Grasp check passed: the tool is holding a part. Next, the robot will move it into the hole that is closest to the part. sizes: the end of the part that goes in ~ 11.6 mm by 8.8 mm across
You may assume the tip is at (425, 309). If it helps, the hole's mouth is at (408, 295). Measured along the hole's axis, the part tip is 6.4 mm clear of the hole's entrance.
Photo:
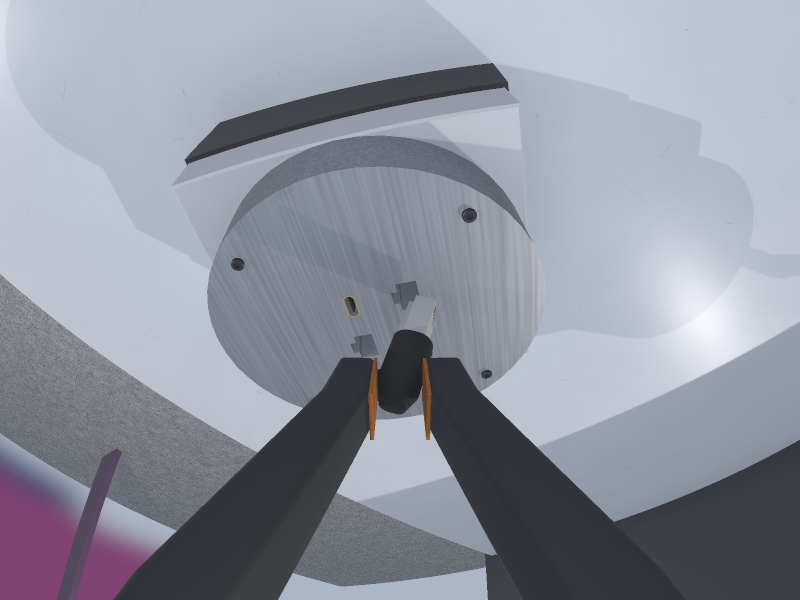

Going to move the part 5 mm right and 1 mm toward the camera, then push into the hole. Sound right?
Not yet. That move goes the wrong way. Tilt the part's rear end 20° right and 2° toward the camera, pivoting on its tip. Turn it 12° counterclockwise, as seen from its rear end. Shift the part 5 mm left and 1 mm toward the camera. Then guide it straight in.
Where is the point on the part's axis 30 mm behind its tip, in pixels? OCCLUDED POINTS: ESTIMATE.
(399, 384)
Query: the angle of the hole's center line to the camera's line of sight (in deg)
42°
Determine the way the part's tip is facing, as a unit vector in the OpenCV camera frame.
[0.29, -0.69, 0.66]
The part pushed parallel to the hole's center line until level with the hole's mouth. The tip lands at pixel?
(424, 296)
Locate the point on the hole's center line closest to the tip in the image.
(410, 308)
